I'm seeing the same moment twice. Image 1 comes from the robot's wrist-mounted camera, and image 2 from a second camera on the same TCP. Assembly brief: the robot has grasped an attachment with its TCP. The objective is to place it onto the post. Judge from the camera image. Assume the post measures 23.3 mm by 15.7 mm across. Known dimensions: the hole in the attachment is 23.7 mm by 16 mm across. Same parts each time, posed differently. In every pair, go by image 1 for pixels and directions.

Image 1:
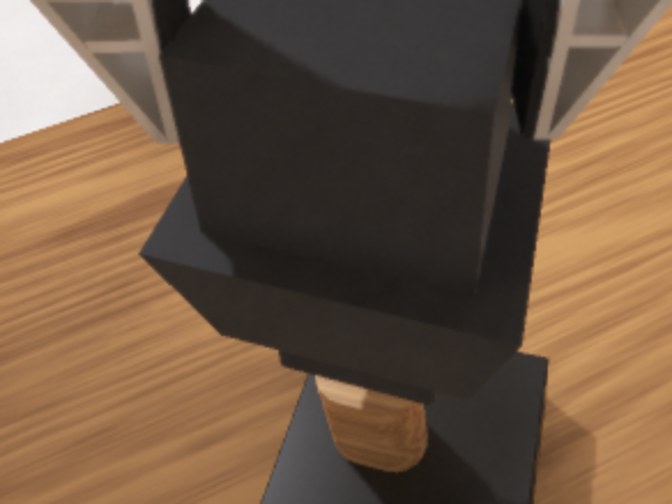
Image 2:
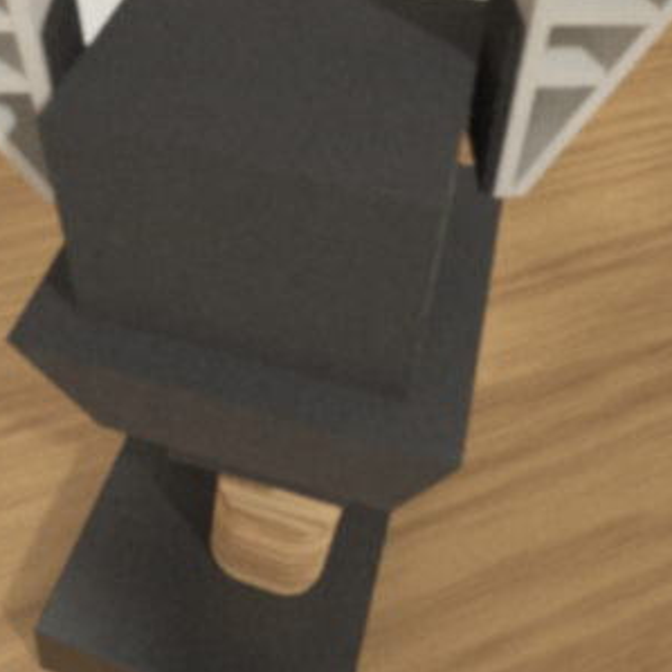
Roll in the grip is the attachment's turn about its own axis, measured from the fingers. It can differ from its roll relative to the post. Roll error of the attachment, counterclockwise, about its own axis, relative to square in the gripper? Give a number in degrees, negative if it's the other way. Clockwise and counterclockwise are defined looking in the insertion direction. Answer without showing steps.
-17
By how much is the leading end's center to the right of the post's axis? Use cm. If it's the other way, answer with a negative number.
0.26
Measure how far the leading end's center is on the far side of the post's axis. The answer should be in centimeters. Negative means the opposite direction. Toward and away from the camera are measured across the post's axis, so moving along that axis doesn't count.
-0.22

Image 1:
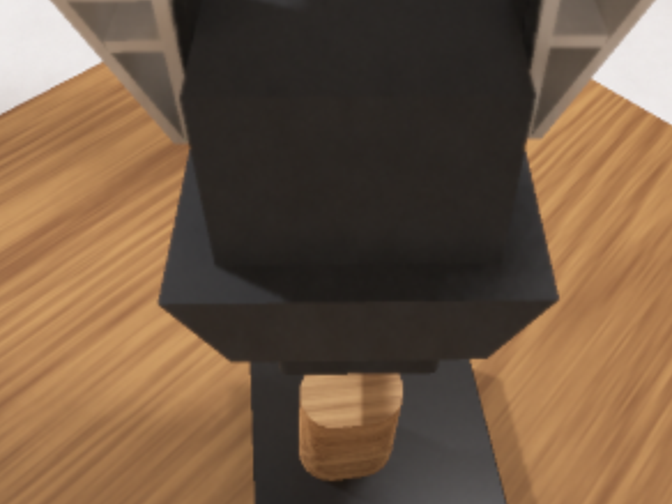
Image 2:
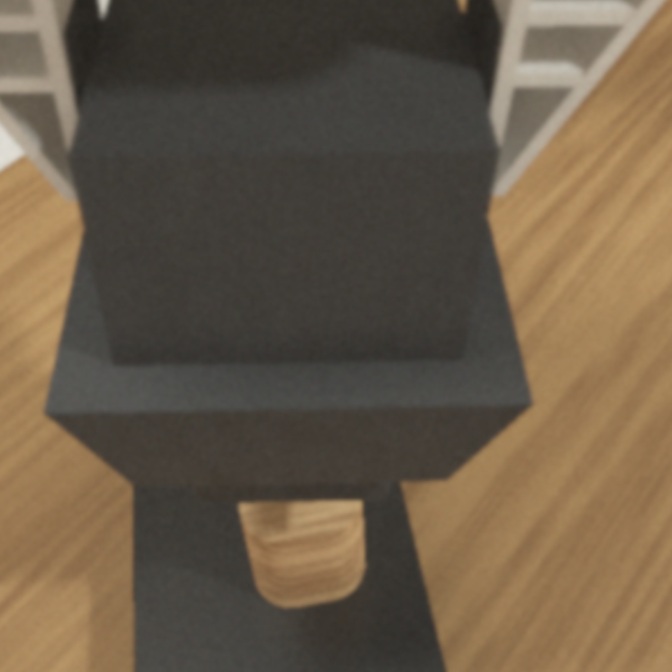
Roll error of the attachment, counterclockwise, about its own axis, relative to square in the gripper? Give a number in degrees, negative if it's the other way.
0
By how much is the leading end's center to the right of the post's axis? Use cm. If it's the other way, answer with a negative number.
-0.03
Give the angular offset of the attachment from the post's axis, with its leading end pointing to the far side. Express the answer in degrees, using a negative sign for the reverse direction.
1
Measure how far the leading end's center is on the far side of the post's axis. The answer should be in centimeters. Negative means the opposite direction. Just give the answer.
0.23

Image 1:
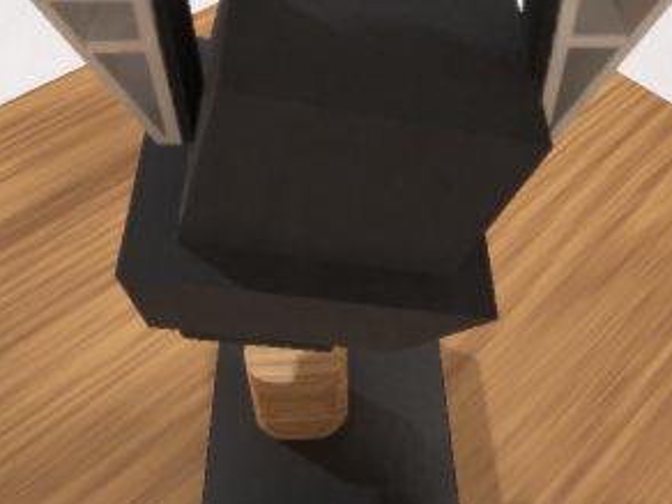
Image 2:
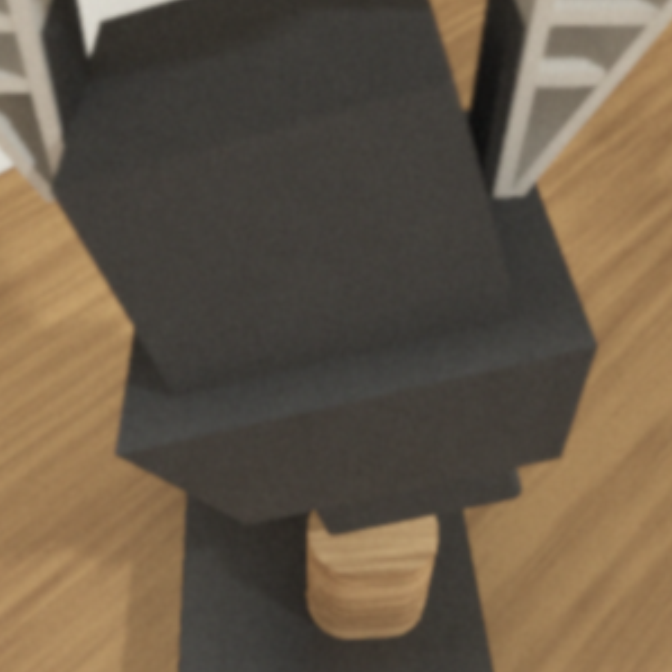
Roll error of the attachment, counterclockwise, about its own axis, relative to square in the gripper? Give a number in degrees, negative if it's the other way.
1
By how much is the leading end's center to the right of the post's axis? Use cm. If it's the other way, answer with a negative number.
-0.54
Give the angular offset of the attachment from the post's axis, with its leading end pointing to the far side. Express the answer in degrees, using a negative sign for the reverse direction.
9

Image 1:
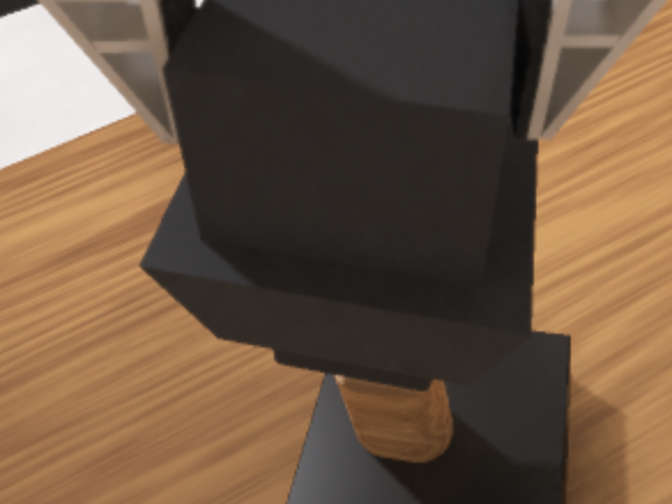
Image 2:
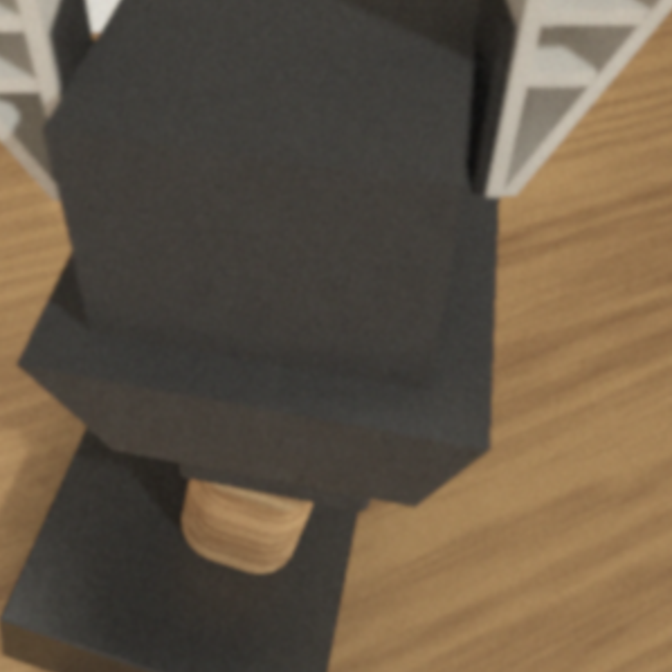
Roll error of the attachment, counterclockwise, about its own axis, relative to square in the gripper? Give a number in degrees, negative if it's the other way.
-12
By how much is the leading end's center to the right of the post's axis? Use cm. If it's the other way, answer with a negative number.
-0.24
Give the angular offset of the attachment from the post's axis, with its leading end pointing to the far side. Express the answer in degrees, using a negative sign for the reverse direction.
5
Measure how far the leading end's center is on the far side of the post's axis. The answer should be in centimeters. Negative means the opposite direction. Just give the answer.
0.13
